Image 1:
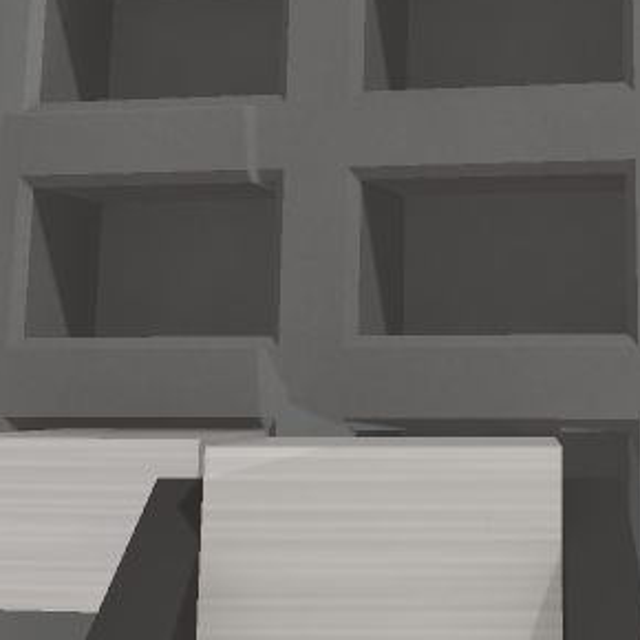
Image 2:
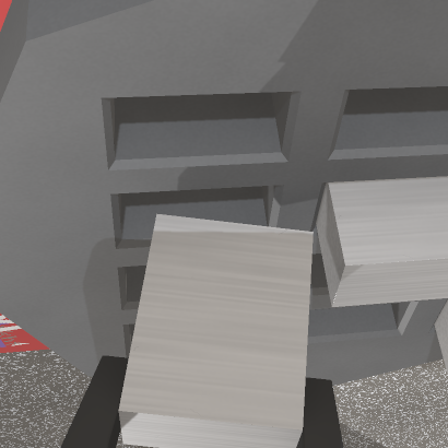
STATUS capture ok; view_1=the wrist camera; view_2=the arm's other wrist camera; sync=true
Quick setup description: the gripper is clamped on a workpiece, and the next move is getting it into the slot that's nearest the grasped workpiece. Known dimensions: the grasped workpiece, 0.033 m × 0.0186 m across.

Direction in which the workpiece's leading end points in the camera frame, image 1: [0.00, 0.24, 0.97]
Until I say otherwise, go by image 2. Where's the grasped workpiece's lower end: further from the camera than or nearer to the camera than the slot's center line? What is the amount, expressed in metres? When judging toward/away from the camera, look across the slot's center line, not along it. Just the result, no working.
Further, 0.001 m
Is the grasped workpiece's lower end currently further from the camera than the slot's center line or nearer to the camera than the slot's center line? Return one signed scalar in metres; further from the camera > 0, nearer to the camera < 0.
0.001
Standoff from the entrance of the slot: 0.008 m
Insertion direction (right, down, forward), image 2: [-0.14, -0.77, 0.62]
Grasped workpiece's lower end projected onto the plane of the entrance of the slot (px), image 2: (229, 215)
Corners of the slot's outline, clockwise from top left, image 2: (117, 197), (276, 189), (268, 236), (121, 245)
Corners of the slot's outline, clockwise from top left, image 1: (352, 430), (627, 431), (629, 606), (348, 598)
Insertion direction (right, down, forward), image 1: [0.20, 0.22, 0.95]
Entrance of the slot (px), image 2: (197, 217)
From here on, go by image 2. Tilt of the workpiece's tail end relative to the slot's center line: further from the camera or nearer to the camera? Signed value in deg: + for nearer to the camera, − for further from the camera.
0.3
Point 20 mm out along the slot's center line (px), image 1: (444, 530)
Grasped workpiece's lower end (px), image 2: (232, 245)
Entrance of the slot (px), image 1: (487, 515)
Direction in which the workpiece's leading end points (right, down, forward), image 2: [0.07, -0.78, 0.63]
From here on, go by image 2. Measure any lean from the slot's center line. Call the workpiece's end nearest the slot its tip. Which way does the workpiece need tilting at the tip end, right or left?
Left
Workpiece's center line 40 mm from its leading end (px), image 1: (382, 550)
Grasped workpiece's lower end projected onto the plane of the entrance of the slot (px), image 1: (428, 515)
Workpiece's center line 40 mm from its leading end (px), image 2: (210, 430)
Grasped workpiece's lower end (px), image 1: (411, 520)
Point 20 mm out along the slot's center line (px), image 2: (204, 299)
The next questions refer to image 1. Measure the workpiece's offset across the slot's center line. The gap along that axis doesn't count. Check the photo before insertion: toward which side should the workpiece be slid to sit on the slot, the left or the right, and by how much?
The right, 7 mm
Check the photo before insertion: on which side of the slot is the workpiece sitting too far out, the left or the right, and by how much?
The left, 7 mm
